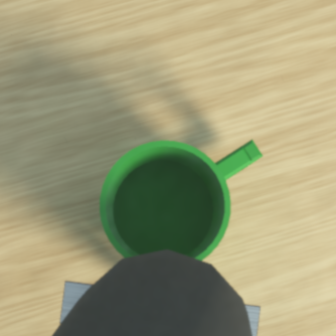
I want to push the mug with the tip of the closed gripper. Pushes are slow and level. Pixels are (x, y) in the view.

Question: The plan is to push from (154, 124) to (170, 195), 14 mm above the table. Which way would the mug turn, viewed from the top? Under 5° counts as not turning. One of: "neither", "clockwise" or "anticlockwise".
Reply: neither
